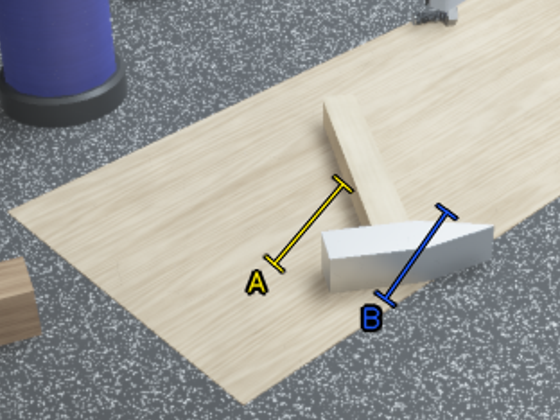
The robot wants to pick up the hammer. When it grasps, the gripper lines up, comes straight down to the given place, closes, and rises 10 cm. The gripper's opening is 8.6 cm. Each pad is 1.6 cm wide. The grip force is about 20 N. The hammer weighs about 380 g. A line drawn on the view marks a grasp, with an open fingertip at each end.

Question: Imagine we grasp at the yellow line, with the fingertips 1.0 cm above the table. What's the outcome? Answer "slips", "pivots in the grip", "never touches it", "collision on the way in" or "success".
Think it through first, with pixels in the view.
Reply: Open fingertips: (274, 263) and (343, 184)
Way in: a finger hits the hammer at (352, 175).
Answer: collision on the way in
